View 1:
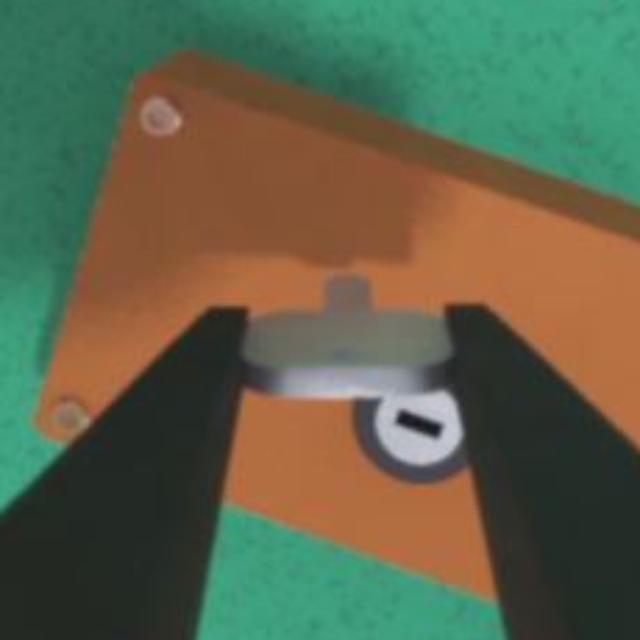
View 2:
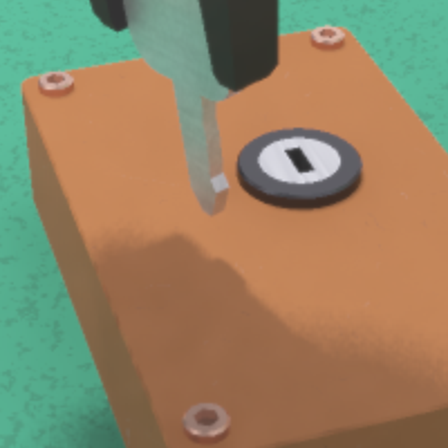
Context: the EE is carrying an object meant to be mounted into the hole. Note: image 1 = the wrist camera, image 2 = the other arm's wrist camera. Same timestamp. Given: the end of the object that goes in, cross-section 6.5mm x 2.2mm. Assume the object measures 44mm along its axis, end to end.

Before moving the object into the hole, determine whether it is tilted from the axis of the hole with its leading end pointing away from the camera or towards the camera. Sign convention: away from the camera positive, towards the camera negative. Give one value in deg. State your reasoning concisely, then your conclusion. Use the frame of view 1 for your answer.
Leading end at (346,281)
30 mm back along its center line: (347,345)
If it were straight, that would be at (316,361)
The difference has a component of 22.7 px towards the camera
At about 8.1 px/mm, that's 22.7 / 8.1 = 2.8 mm
Its rear end leans asin(2.8 / 30) = 5° that way, so its leading end points away from the camera
Final answer: 5
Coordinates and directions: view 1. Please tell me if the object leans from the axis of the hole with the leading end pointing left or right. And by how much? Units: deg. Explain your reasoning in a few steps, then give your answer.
Leading end at (346,281)
30 mm back along its center line: (347,345)
If it were straight, that would be at (316,361)
The difference has a component of 25.9 px right
At about 8.64 px/mm, that's 25.9 / 8.64 = 3.0 mm
Its rear end leans asin(3.0 / 30) = 6° that way, so its leading end points left
Final answer: 6° left
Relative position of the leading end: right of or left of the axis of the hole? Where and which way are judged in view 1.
left
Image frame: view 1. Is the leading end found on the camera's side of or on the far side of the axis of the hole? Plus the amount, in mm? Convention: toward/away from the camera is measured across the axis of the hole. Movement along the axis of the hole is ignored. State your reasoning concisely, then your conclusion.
View 1: leading end at (346,281), hole at (419,424)
View 2: leading end at (213,210), hole at (299,160)
Let g be the gap along the axis, d the offset away from view 1's camera, and s the offset to the right in view 1
s ≈ -14.7 mm
In view 1 it looks -17.2 mm out along the axis: 0.41 g + 0.91 d + 0.08 s = -17.2
In view 2 it looks -7.3 mm out along the axis: 0.83 g + 0.25 d + 0.5 s = -7.3
Solving: g = 6.2 mm, d = -20.4 mm
Final answer: 20.4 mm to the camera's side
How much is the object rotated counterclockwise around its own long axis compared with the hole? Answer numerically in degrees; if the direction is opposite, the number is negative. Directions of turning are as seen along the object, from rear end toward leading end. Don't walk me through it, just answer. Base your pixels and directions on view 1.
19
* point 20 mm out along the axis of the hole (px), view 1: (409,487)
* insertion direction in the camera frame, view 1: [0.12, -0.21, 0.97]
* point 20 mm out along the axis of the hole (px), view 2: (302,45)
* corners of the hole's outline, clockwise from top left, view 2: (283,150), (300,147), (315,170), (299,174)
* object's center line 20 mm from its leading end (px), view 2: (193,83)
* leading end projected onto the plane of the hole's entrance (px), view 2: (214,245)
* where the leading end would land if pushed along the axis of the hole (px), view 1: (351,268)
